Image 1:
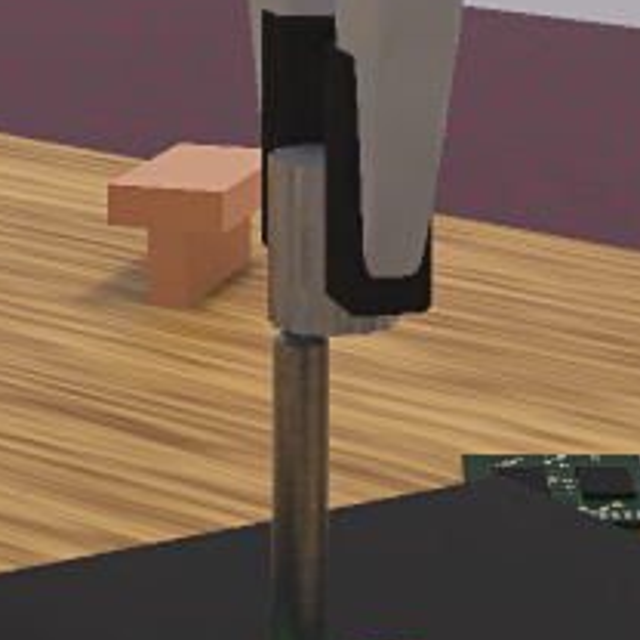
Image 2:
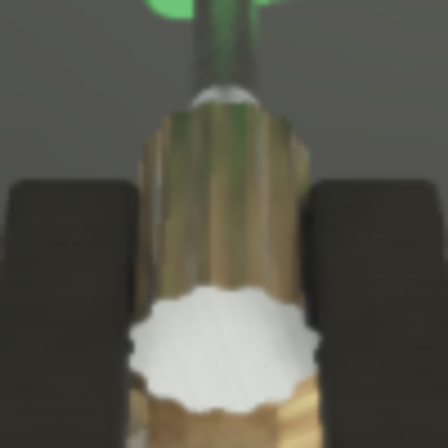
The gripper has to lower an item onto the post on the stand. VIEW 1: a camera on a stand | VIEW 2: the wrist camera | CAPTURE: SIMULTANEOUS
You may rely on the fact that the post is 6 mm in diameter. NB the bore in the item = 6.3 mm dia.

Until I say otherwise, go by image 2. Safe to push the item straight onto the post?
Not yet. Shift the item 3.5 mm toward the camera. Then guide it straight on.
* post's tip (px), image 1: [301, 331]
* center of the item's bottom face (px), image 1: [333, 320]
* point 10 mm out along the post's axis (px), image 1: [301, 240]
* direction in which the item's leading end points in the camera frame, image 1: [0.00, 0.97, 0.24]
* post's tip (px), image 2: [225, 120]
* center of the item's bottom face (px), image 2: [224, 160]
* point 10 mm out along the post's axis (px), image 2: [225, 217]
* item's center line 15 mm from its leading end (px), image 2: [224, 317]
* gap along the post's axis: 1.1 mm
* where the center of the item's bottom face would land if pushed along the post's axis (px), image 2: [224, 151]
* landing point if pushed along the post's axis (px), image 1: [333, 329]
